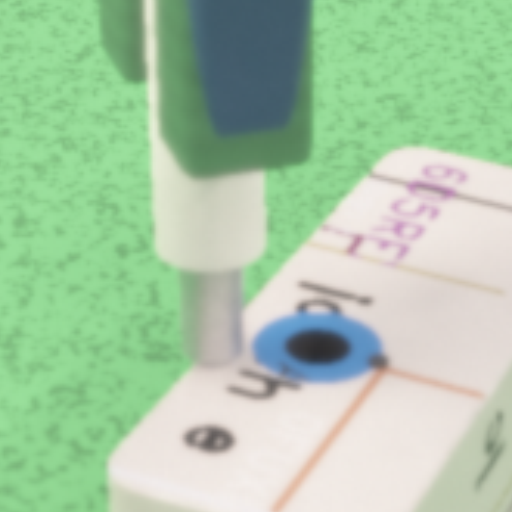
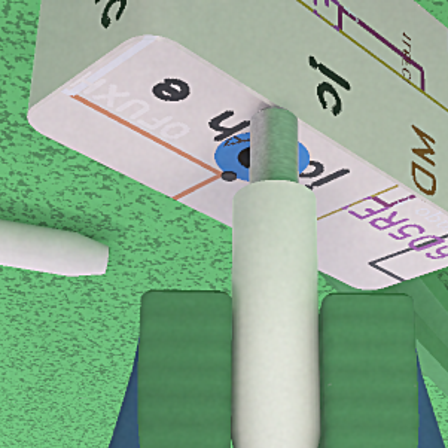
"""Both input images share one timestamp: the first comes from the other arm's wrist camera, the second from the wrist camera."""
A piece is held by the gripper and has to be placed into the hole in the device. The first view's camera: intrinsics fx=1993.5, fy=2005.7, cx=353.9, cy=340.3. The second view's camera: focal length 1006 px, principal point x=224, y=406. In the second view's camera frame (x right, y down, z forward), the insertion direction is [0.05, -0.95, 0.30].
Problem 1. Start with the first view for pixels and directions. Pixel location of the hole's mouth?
x=317, y=347
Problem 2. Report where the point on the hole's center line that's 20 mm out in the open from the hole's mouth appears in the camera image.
x=325, y=145
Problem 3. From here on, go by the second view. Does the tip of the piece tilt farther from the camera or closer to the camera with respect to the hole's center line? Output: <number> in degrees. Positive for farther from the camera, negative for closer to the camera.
0.8
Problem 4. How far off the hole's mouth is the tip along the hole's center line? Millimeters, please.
0.2 mm
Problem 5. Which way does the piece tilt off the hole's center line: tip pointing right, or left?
Left
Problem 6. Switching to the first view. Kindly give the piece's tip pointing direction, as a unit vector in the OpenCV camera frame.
[-0.02, 0.86, 0.52]
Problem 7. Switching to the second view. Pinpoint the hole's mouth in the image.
x=262, y=158
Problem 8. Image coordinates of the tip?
x=273, y=116
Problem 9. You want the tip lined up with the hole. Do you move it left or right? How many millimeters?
Left, 1.2 mm
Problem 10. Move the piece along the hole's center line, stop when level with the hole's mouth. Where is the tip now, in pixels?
x=273, y=114
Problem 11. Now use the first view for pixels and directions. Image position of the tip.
x=213, y=355
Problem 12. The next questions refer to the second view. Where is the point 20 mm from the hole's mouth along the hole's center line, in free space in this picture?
x=256, y=308
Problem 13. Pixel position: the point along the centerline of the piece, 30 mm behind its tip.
x=275, y=362
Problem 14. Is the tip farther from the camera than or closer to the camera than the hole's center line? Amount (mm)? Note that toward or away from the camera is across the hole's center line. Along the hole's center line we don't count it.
Closer, 9.4 mm
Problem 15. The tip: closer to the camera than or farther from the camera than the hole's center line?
Closer
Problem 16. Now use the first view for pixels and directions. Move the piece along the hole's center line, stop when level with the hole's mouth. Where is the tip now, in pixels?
x=213, y=358
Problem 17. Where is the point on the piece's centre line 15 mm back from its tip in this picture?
x=209, y=202
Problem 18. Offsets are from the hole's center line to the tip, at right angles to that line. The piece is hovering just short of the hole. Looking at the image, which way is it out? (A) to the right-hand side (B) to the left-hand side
B
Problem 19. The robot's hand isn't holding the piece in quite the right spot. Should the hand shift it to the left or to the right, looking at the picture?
It should shift it to the right.
